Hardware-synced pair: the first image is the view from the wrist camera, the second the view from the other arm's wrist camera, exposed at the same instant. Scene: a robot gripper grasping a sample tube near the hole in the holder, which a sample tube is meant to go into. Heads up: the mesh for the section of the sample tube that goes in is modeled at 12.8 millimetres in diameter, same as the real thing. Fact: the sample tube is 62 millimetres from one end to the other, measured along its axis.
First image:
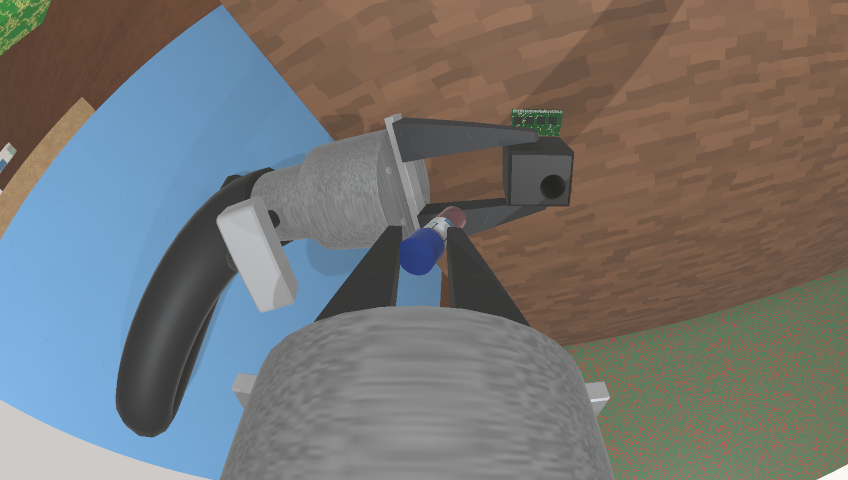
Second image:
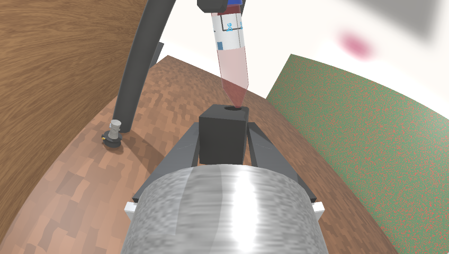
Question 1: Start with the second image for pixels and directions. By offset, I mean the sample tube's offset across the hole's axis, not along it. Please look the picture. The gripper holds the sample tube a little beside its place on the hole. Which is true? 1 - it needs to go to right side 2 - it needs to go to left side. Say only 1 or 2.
2
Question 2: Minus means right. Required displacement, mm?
3 mm
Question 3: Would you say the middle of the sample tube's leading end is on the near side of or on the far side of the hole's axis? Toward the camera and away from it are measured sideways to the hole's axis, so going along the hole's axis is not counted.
Near side
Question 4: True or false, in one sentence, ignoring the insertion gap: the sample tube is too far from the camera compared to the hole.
False, it is not too far from the camera.
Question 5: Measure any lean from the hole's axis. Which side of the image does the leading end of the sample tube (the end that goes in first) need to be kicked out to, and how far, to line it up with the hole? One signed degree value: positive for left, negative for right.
9°
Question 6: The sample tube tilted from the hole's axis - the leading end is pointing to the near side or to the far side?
Far side
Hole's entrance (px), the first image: (552, 187)
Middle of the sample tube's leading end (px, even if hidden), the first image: (459, 212)
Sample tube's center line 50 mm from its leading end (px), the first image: (426, 246)
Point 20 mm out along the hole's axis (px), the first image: (560, 201)
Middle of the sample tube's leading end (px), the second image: (238, 106)
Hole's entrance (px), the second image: (233, 108)
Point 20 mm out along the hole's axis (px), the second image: (234, 83)
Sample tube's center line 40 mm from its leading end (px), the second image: (227, 26)
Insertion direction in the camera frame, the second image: [-0.04, 0.94, 0.32]
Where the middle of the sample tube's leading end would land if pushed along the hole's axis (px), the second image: (236, 131)
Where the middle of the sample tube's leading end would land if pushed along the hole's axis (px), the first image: (460, 202)
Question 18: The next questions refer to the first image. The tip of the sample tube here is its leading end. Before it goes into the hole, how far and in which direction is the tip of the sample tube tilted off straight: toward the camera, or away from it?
11° away from the camera
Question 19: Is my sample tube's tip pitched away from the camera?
Yes.
